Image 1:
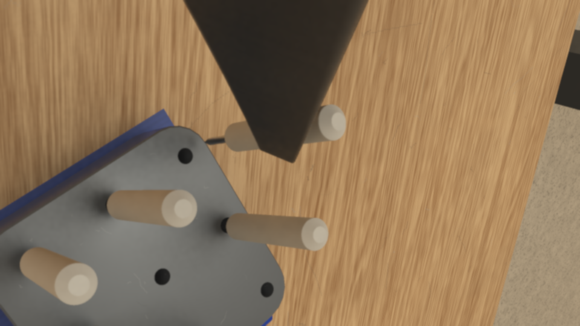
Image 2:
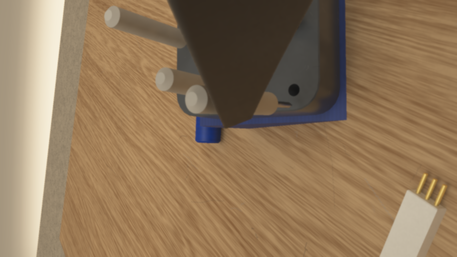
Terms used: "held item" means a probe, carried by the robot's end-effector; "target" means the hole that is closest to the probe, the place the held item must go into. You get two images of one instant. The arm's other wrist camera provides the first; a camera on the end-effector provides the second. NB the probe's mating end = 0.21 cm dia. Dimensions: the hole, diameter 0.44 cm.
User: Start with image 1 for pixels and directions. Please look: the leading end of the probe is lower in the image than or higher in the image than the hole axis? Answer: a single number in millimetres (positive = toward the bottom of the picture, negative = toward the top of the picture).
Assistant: -2.9

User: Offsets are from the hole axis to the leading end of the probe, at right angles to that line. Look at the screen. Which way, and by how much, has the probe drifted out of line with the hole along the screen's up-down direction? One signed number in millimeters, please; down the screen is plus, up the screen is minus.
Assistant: -2.9 mm

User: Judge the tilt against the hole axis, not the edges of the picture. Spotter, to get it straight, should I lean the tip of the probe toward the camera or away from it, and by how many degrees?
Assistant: Away from the camera, 4°

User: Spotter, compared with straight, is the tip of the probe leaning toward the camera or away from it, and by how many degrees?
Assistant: Toward the camera, 4°

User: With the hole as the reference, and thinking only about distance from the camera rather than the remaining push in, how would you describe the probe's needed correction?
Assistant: Closer to the camera

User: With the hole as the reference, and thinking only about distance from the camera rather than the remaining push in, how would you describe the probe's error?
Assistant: Further from the camera than the target
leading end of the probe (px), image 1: (204, 142)
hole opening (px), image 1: (185, 156)
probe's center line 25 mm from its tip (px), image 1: (256, 134)
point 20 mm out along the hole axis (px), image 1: (218, 151)
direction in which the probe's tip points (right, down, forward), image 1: [-0.60, 0.05, 0.80]
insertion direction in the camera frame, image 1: [-0.54, 0.04, 0.84]
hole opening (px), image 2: (293, 90)
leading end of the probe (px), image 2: (291, 105)
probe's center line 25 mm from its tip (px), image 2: (253, 102)
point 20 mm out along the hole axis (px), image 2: (266, 82)
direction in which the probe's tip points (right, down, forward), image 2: [0.57, -0.01, 0.82]
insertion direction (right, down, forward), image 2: [0.55, 0.05, 0.84]
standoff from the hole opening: 3.0 mm
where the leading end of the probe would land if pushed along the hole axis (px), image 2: (295, 105)
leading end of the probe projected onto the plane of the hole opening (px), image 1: (200, 143)

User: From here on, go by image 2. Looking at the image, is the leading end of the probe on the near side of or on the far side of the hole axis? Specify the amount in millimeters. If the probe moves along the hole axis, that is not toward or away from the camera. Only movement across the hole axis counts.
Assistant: 2.2 mm to the near side

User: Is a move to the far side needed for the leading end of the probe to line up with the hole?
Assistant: yes
